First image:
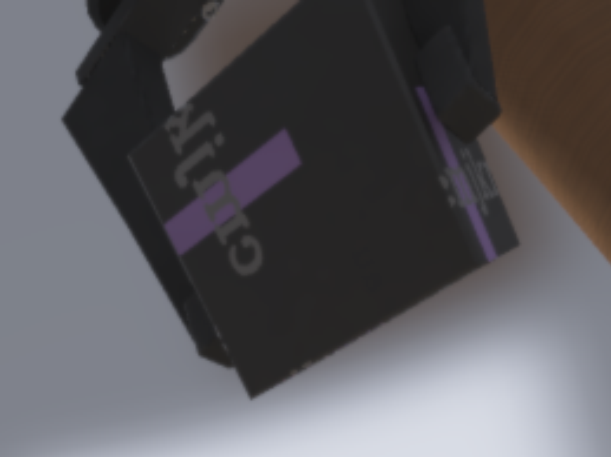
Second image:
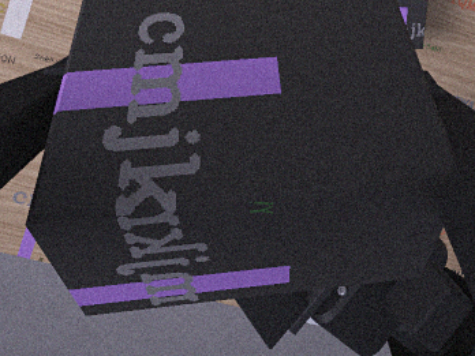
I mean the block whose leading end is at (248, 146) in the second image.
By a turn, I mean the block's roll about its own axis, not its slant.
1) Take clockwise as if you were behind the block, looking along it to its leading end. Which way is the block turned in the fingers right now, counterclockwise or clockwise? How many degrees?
10.0° counterclockwise
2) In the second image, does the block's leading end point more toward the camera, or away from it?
Away
